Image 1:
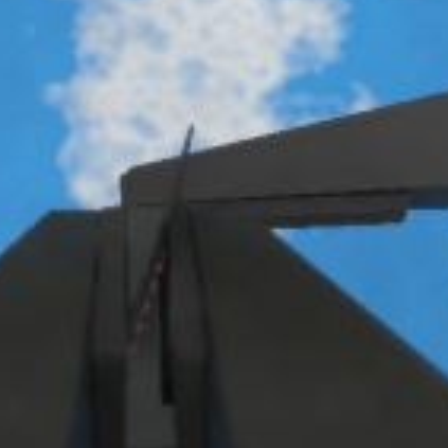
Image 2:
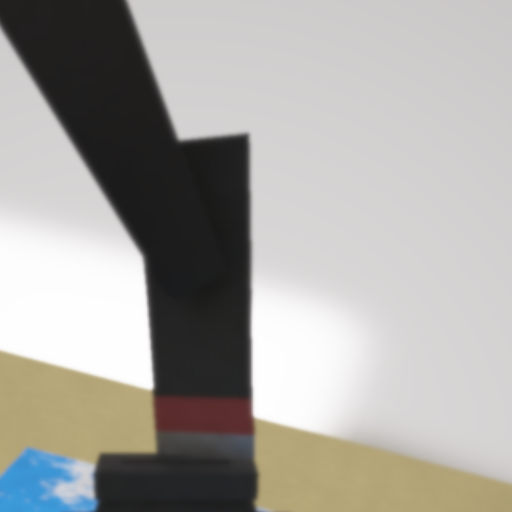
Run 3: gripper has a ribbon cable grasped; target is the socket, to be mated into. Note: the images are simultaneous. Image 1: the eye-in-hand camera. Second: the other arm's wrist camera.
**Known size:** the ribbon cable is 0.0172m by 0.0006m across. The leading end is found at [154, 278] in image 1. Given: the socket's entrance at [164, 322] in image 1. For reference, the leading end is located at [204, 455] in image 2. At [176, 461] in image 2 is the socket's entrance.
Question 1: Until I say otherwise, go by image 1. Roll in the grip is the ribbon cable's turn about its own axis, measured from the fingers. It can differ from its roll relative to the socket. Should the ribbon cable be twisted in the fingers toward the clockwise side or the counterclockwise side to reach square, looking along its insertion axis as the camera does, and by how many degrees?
the counterclockwise side, 19 degrees

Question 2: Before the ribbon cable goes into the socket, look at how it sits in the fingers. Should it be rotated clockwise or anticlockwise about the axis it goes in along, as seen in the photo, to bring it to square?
It should be rotated anticlockwise.

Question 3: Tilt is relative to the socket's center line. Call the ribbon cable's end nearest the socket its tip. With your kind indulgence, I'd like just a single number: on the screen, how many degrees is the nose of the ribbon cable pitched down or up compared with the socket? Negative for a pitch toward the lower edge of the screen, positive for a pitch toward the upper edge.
+3°

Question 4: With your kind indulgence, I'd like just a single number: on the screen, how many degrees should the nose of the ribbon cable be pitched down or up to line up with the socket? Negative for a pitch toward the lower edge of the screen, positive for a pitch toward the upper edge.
-3°

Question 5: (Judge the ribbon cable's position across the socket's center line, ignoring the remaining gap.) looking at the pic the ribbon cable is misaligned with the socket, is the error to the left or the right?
to the left

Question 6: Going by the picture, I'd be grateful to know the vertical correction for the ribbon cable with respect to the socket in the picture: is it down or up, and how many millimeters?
Down, 5 mm

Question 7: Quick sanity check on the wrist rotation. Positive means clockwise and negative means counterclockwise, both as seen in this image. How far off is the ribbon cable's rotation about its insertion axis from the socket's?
19°

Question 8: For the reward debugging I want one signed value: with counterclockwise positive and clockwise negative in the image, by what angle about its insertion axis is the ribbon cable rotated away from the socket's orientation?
-19°
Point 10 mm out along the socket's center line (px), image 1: [165, 311]
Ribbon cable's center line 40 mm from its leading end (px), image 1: [157, 239]
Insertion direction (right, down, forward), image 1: [-0.03, 0.25, 0.97]
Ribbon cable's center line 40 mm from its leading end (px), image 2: [192, 196]
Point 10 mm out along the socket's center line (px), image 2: [176, 402]
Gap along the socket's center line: 1 mm
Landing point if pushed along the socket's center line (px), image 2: [204, 459]
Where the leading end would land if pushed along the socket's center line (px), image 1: [154, 279]
